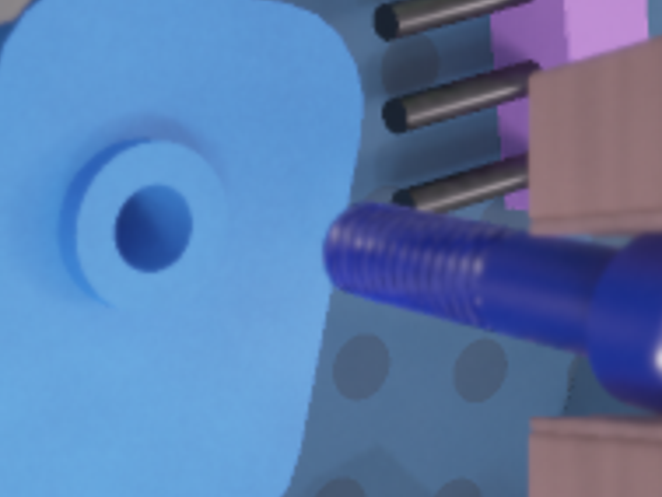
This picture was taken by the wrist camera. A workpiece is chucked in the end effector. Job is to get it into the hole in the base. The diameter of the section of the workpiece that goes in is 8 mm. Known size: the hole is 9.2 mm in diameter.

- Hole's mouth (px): [153, 228]
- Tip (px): [359, 247]
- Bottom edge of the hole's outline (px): [142, 272]
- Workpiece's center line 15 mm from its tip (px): [499, 279]
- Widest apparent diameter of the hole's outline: 90 px
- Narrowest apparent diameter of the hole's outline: 76 px
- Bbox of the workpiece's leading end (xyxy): [320, 201, 397, 293]
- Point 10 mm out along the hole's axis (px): [211, 241]
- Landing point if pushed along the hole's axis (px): [144, 204]
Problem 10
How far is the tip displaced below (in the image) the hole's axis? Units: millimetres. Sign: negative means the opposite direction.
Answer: -2.3
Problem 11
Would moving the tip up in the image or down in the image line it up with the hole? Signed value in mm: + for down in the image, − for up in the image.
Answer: 2.3
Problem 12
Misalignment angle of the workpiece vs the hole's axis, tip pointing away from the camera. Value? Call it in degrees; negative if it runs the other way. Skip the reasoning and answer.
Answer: -1
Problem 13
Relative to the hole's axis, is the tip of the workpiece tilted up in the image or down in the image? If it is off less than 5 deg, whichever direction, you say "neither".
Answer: neither
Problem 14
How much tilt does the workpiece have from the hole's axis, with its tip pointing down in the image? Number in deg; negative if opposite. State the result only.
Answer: -1
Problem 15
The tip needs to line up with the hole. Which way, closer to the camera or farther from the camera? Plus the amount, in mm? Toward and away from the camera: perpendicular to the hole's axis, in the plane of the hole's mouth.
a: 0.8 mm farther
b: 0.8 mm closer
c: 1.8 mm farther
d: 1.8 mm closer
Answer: c
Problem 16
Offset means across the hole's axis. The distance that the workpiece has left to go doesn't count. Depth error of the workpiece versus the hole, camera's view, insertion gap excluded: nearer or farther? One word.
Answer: nearer
